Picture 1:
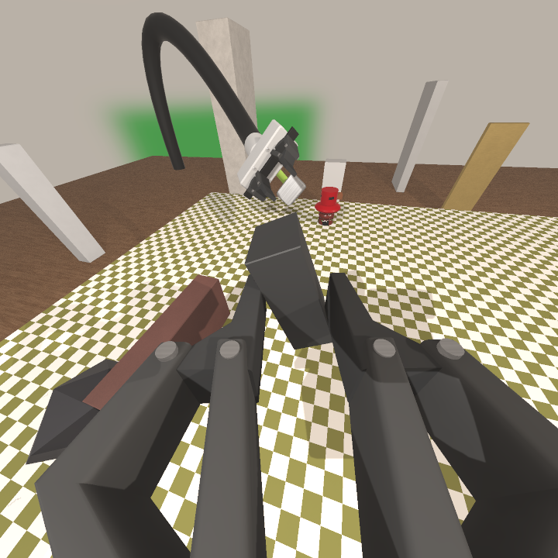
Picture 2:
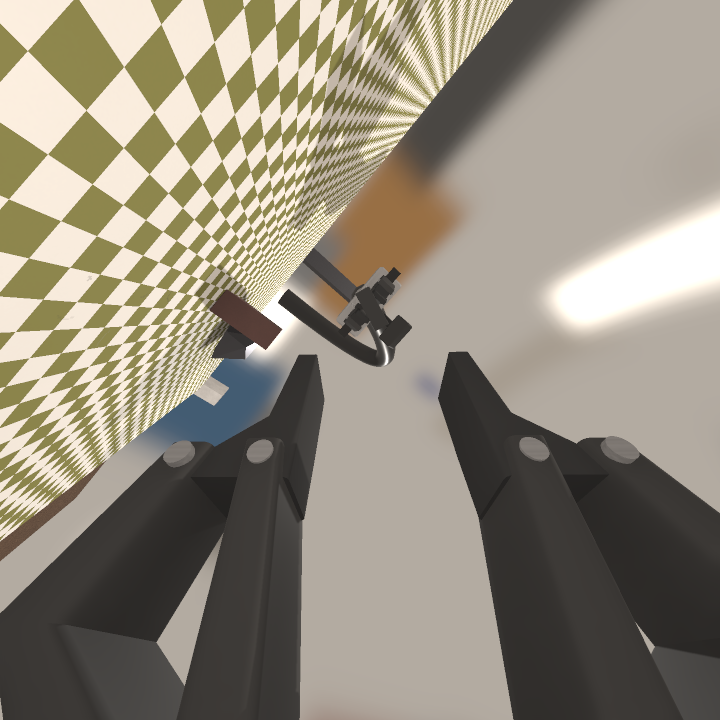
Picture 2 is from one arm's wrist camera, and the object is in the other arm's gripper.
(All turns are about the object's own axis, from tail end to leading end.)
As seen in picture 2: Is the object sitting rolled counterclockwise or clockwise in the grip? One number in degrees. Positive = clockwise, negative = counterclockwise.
19

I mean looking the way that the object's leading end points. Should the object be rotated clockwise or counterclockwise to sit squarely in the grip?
clockwise
